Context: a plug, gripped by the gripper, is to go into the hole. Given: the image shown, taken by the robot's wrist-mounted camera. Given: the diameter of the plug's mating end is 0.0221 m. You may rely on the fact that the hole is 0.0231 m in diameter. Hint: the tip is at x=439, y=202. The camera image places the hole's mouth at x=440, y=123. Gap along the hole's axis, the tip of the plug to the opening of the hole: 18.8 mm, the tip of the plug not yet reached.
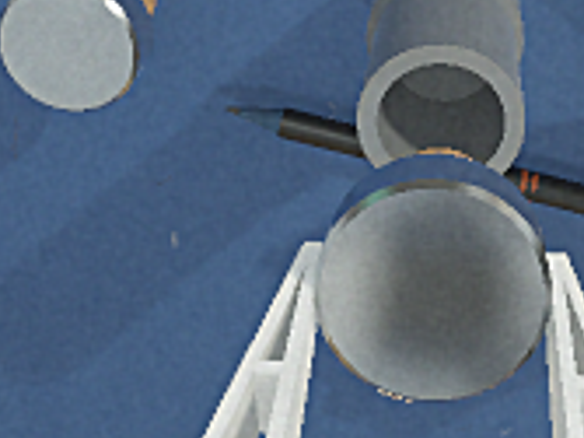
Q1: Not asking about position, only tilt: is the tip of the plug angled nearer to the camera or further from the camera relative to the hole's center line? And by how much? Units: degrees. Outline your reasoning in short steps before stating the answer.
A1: If it were straight, the plug would be seen about 30° from end-on
It's seen about 19° from end-on
Its back end leans 30 - 19 = 11° nearer to the camera, so its tip points further from the camera
Answer: 11 deg further
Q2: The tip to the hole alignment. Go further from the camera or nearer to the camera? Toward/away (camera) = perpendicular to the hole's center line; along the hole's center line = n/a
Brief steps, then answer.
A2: Tip at x=439, y=202, hole at x=440, y=123
Gap along the axis ≈ 18.8 mm
Pushed straight in, it lands at x=441, y=149
Its miss has a component of 26.4 px further from the camera
Scale that way ≈ 5.02 px/mm
Offset = 26.4 / 5.02 = 5.3 mm
Answer: nearer
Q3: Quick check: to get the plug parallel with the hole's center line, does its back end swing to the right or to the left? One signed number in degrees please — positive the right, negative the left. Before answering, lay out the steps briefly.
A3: Tip at x=439, y=202
30 mm back along its center line: x=433, y=277
If it were straight, that would be at x=434, y=315
The difference has a component of 2.4 px to the left
At about 7.43 px/mm, that's 2.4 / 7.43 = 0.3 mm
Its back end leans asin(0.3 / 30) = 1° that way, so its tip points to the right
Answer: 1
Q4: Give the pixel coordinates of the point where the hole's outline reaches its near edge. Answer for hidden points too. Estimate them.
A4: x=443, y=63
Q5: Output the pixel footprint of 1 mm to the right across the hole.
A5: 5.6
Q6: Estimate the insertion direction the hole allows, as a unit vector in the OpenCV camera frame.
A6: [0.02, -0.38, 0.92]
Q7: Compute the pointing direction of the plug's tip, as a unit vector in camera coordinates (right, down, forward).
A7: [0.03, -0.20, 0.98]
